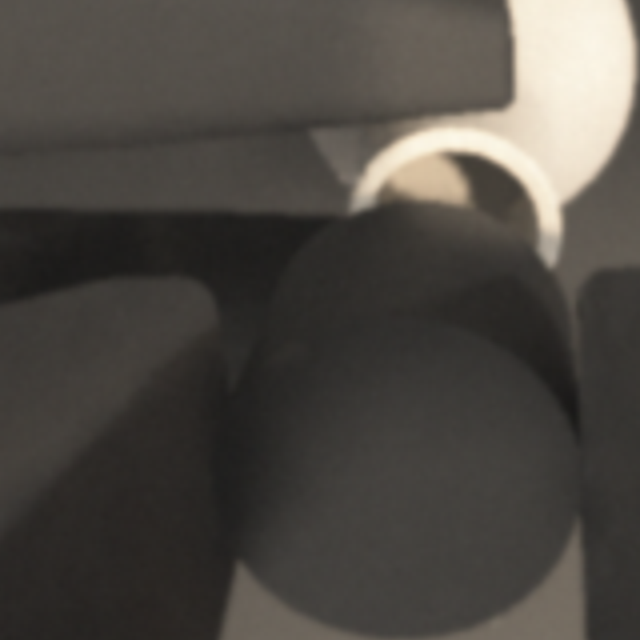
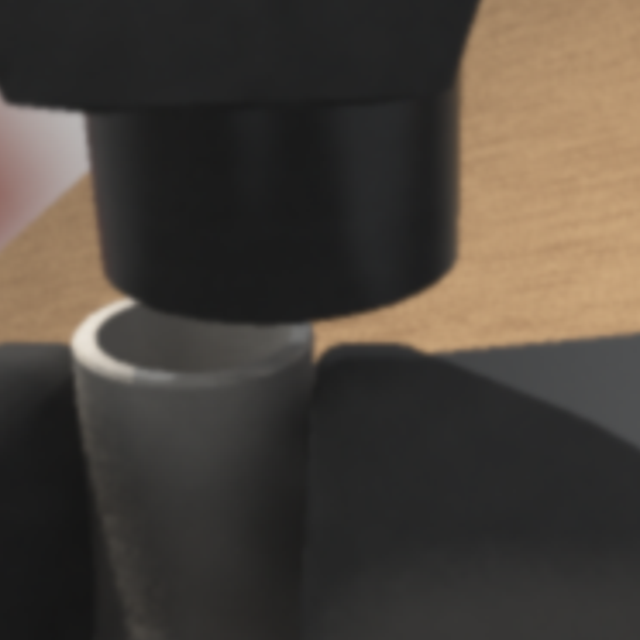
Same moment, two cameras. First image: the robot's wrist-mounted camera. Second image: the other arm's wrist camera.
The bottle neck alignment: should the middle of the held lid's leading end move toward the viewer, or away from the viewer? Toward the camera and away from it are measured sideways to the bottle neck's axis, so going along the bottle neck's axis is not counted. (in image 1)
Toward
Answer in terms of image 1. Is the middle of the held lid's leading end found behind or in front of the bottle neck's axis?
Behind
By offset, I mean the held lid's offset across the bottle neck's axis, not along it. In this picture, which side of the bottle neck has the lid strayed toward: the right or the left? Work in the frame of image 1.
It has strayed toward the left.
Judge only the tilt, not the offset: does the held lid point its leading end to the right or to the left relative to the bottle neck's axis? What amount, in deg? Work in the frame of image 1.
Right, 1 degree
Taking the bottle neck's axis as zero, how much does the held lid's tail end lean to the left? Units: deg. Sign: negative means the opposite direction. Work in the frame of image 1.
1
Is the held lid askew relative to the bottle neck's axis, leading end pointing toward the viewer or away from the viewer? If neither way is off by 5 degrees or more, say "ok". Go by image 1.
ok
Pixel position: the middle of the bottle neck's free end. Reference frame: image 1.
(453, 231)
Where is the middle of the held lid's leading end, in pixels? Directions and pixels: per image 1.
(421, 341)
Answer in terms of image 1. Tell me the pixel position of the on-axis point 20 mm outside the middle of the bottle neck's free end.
(443, 370)
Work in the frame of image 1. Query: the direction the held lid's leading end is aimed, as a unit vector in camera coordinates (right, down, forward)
[-0.02, -0.38, 0.92]
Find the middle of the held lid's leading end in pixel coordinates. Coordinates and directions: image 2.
(281, 254)
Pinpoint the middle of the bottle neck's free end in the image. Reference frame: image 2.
(194, 330)
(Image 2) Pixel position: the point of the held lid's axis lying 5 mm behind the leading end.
(277, 169)
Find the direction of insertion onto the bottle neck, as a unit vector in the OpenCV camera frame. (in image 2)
[0.00, 0.90, 0.43]
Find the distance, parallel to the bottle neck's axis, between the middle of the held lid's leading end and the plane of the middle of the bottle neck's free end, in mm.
5.6 mm
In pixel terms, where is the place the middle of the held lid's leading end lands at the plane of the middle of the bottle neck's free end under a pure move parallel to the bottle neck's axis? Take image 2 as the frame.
(283, 345)
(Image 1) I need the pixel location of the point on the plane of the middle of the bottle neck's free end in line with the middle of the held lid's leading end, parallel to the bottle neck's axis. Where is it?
(425, 305)
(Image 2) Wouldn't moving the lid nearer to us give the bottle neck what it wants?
No
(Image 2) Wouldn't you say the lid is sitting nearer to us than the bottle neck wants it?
Yes
